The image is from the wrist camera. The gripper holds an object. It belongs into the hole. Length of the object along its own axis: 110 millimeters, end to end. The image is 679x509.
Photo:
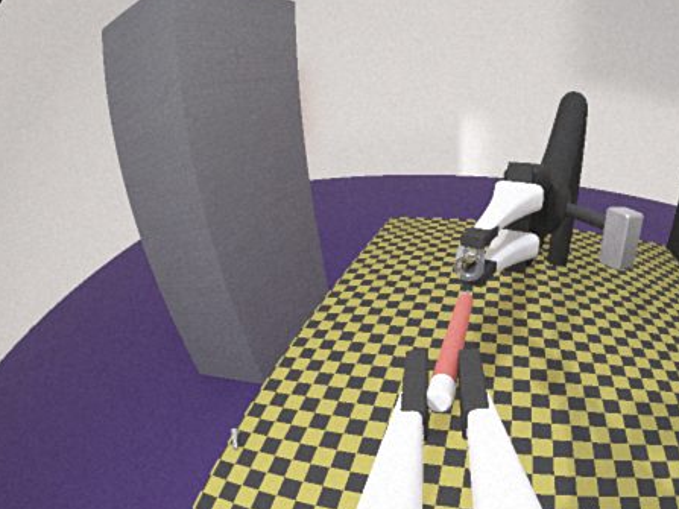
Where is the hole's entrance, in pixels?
(469, 267)
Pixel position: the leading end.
(468, 290)
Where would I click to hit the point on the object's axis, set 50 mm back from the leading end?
(458, 324)
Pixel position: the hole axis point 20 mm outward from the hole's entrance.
(467, 282)
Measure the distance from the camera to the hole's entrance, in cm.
20.3 cm
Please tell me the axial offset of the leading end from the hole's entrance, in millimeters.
2.7 mm
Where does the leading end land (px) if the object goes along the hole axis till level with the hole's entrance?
(468, 288)
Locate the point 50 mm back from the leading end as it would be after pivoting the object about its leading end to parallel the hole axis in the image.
(462, 339)
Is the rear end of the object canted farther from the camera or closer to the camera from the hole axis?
Closer
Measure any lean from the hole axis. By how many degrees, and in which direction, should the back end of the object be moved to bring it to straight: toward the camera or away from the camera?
8°, away from the camera
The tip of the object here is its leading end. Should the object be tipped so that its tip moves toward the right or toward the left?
Its tip should move toward the left.
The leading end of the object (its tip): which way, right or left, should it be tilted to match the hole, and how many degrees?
Left, 3°
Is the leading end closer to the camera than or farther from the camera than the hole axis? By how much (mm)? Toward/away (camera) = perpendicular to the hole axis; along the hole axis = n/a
Farther, 13.0 mm
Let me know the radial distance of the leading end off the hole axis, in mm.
13.0 mm
